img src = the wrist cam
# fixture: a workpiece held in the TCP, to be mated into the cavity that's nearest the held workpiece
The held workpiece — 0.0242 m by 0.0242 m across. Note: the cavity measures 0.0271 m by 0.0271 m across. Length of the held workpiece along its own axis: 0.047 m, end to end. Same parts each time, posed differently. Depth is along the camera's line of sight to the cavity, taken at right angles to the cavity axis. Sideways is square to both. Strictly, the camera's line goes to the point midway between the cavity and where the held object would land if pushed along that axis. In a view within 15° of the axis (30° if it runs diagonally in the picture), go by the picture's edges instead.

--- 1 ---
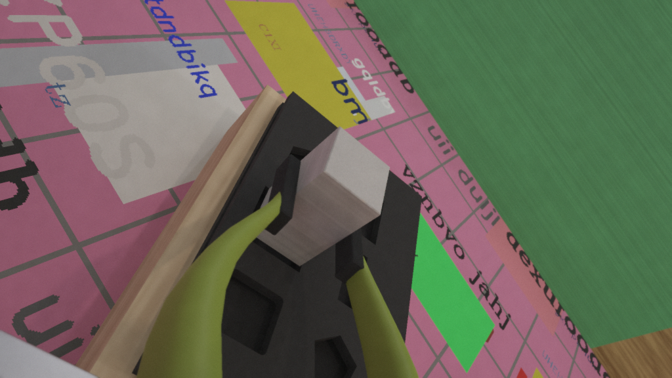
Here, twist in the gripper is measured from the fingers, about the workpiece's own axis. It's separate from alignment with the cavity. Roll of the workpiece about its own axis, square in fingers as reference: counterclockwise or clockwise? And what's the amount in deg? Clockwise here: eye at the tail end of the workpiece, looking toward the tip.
0.0 degrees
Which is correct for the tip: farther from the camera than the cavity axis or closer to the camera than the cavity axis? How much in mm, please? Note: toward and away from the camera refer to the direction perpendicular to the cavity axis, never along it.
0.0 mm
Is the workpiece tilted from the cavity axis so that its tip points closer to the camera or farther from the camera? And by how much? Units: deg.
0.0 degrees
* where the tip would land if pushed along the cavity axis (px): (281, 227)

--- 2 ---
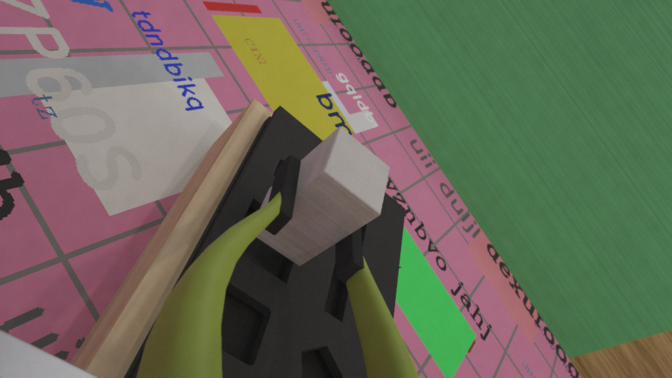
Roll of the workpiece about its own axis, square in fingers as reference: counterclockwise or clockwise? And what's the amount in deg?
0.0 degrees
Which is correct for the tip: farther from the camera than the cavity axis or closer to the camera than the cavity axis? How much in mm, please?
farther, 1.9 mm
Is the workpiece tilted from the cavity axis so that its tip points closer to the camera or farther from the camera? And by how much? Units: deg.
farther, 2.7 degrees
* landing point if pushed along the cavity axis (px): (271, 236)

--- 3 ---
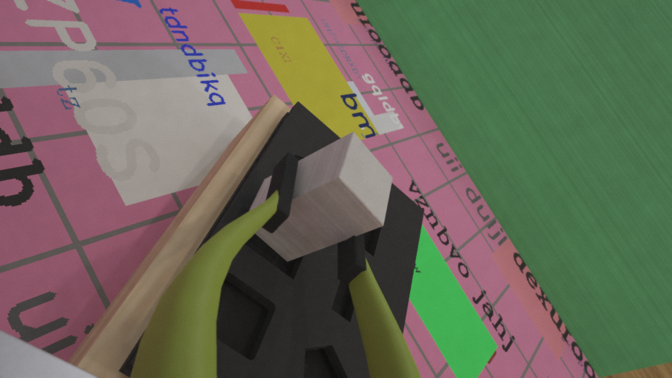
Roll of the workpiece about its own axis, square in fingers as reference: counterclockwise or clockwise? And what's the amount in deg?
0.0 degrees
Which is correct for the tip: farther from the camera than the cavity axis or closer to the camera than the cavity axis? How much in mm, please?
closer, 0.4 mm
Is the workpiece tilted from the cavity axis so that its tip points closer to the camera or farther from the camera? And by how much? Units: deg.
closer, 4.3 degrees
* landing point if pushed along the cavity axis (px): (269, 224)

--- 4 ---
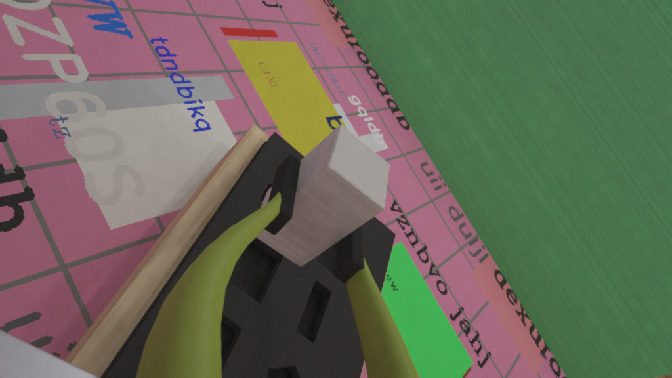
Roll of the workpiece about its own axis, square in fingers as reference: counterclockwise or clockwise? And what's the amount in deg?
counterclockwise, 0.4 degrees
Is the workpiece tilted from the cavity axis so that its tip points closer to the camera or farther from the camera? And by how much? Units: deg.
closer, 3.4 degrees
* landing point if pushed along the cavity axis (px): (246, 255)

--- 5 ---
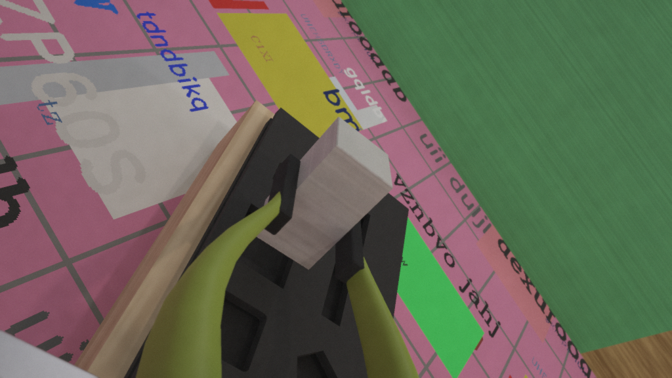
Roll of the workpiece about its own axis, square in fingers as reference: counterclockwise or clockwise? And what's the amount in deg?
clockwise, 0.3 degrees
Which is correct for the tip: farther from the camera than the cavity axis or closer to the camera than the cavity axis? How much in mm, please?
closer, 1.9 mm
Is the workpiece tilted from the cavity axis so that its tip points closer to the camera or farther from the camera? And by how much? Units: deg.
closer, 14.2 degrees
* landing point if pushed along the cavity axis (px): (265, 248)
